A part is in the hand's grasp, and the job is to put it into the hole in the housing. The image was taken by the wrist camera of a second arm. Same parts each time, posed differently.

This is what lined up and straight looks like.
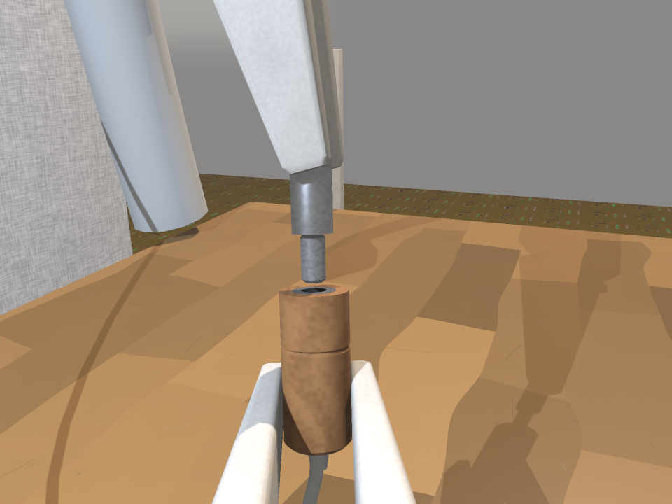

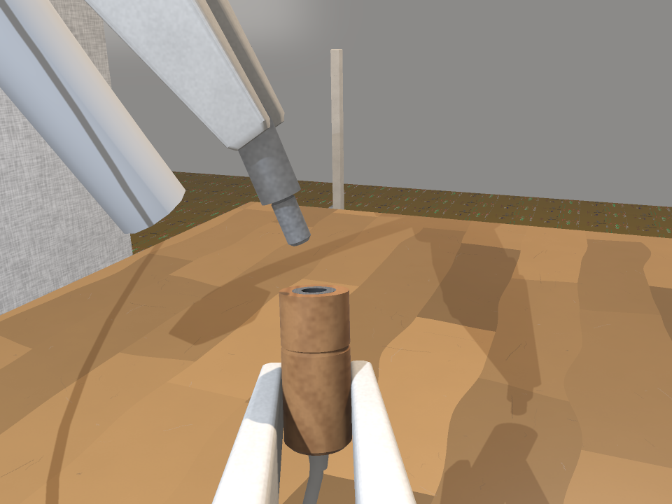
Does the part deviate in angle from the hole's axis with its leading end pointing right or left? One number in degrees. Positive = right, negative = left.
21

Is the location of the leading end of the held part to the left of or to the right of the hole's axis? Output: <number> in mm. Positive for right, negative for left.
-2.6

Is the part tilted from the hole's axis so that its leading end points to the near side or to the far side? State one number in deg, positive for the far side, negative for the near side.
7

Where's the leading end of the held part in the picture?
(300, 242)

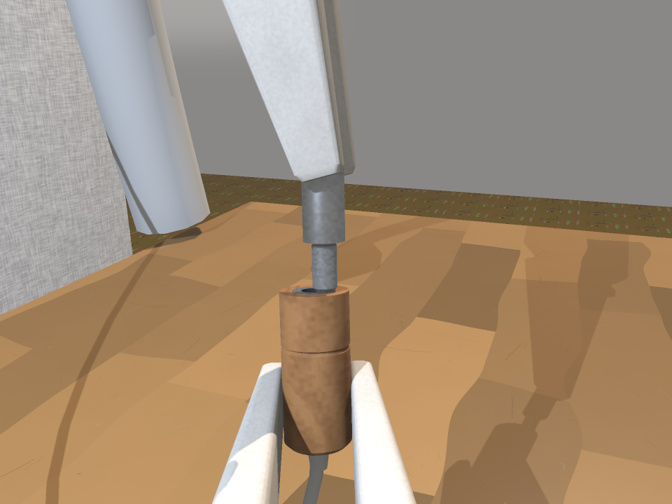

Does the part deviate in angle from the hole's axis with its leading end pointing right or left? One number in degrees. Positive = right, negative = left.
0

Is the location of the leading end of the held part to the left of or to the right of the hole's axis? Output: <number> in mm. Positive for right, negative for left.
2.5

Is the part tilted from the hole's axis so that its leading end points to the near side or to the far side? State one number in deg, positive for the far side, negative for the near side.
2

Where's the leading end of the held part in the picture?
(325, 290)

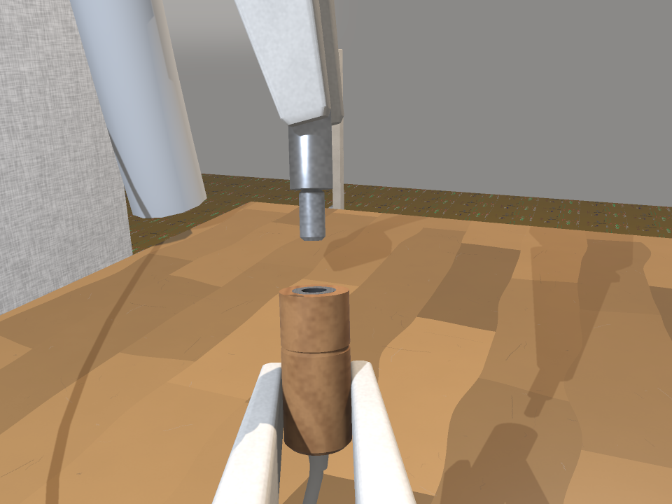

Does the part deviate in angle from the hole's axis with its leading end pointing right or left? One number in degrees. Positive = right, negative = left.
0

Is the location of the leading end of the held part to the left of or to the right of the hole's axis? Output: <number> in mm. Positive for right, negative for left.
0.0

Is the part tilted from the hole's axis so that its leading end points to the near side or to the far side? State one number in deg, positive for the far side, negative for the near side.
-3

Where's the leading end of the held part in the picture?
(312, 240)

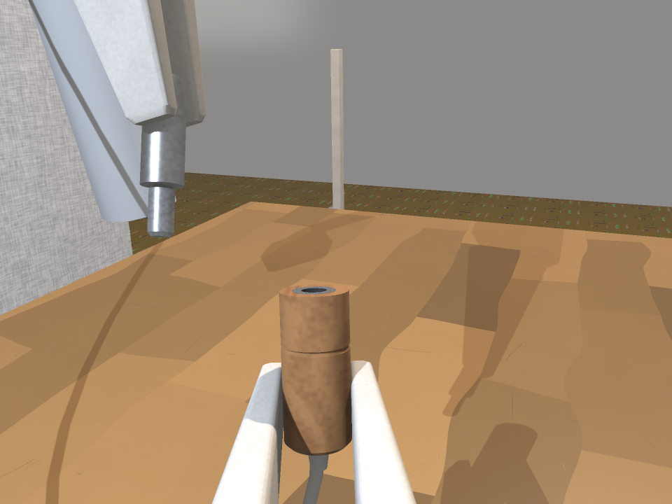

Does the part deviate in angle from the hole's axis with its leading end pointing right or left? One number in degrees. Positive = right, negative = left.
-4

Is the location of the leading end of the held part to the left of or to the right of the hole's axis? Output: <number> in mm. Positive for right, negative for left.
-32.6

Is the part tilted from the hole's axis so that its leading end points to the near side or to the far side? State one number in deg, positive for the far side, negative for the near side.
-10

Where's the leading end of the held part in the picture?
(160, 236)

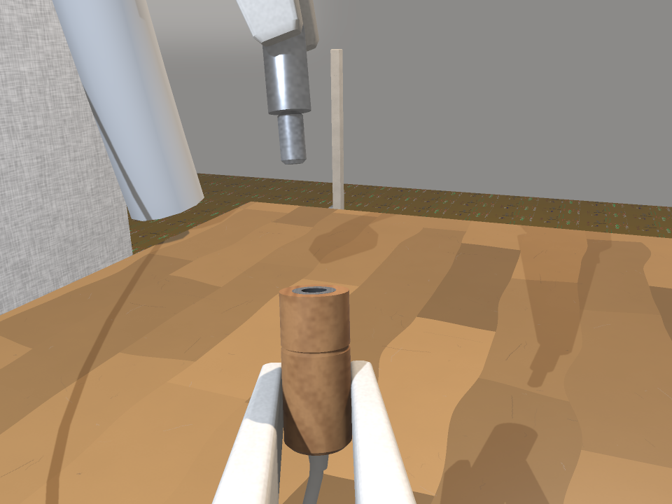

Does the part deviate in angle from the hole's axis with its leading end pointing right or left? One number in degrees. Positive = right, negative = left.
3

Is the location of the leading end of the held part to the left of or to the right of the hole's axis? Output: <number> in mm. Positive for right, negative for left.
-3.6

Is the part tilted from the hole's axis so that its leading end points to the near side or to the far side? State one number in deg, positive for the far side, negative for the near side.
-1

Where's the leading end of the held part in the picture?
(294, 163)

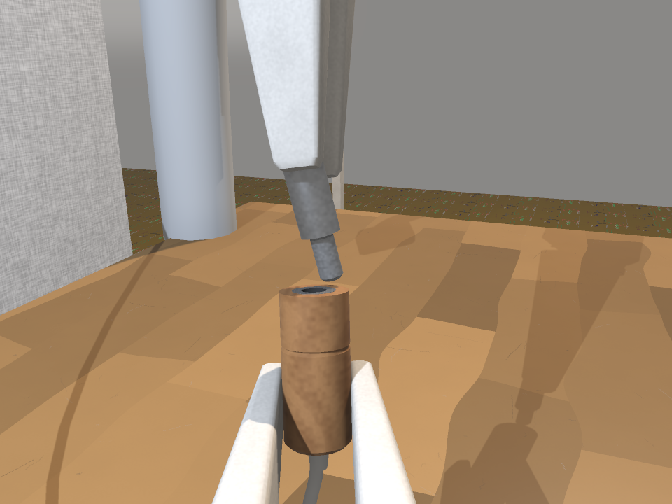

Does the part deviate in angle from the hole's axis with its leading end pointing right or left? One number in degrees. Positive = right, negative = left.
13

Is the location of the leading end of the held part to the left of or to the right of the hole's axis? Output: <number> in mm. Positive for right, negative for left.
4.3

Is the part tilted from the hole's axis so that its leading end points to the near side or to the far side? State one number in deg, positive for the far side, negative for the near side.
6

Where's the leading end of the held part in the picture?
(332, 278)

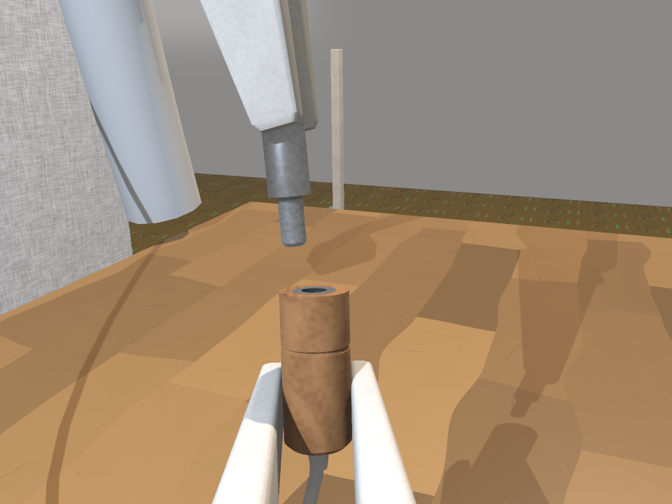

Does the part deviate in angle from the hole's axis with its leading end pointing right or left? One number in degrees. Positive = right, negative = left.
4

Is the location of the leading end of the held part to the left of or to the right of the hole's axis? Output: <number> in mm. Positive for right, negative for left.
-4.0

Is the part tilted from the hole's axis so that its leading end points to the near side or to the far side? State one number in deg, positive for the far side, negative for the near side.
3

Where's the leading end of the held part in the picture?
(294, 245)
